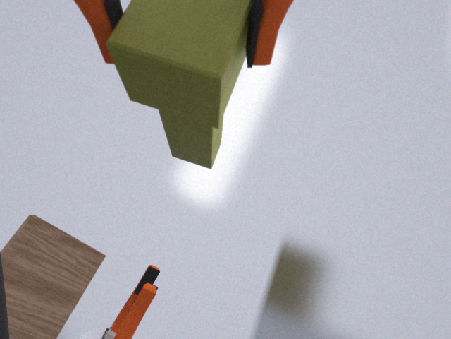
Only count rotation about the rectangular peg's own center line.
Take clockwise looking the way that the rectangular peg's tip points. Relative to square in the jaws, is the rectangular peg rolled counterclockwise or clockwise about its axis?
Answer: clockwise

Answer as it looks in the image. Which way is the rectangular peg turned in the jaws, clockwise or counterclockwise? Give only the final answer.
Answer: clockwise

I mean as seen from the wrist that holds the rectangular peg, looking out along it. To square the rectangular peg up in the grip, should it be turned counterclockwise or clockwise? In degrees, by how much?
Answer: counterclockwise, 20°

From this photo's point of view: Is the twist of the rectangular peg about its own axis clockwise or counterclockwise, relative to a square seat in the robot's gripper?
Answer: clockwise
